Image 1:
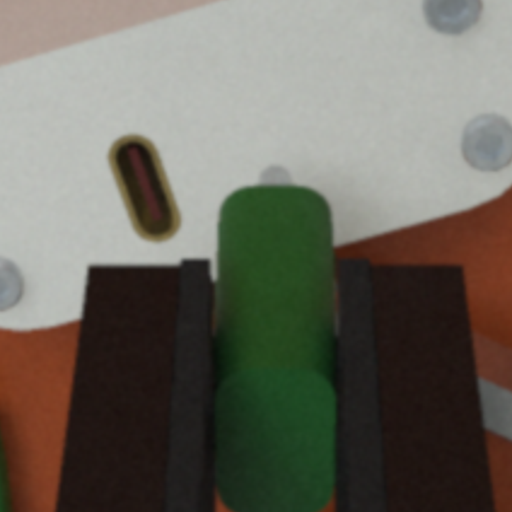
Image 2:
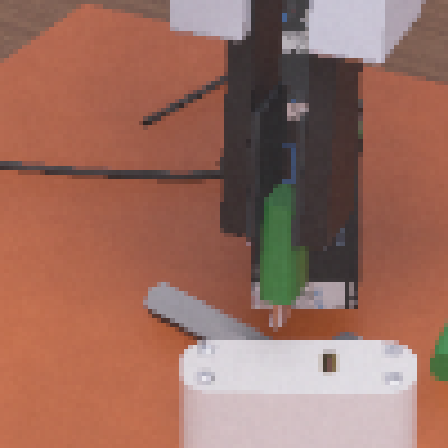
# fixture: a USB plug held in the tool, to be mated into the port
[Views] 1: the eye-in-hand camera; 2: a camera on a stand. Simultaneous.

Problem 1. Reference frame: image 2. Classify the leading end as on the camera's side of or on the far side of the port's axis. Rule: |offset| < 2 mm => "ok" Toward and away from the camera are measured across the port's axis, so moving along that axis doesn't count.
ok

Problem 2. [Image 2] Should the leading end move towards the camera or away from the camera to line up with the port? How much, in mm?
0 mm

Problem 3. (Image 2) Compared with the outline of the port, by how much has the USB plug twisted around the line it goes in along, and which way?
Clockwise, 17°.

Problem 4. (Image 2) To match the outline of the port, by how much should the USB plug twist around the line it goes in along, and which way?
Anticlockwise, 17°.

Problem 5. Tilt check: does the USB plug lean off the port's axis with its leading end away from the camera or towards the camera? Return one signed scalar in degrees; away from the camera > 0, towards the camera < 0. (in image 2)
-3

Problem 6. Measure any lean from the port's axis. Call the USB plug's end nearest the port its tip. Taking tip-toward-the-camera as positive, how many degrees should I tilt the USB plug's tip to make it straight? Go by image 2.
-3 degrees

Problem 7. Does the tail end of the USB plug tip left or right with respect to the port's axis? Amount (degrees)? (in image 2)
Right, 3 degrees

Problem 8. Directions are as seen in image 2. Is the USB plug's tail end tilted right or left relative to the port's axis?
Right
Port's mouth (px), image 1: x=144, y=189
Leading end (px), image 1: x=275, y=211
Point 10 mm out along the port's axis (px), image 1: x=142, y=244
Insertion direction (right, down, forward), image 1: [-0.03, -0.54, 0.84]
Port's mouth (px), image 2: x=328, y=362
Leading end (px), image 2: x=280, y=320
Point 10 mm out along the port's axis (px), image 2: x=329, y=324
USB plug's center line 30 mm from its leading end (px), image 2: x=287, y=199
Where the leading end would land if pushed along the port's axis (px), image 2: x=280, y=362
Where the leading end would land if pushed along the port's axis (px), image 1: x=271, y=152
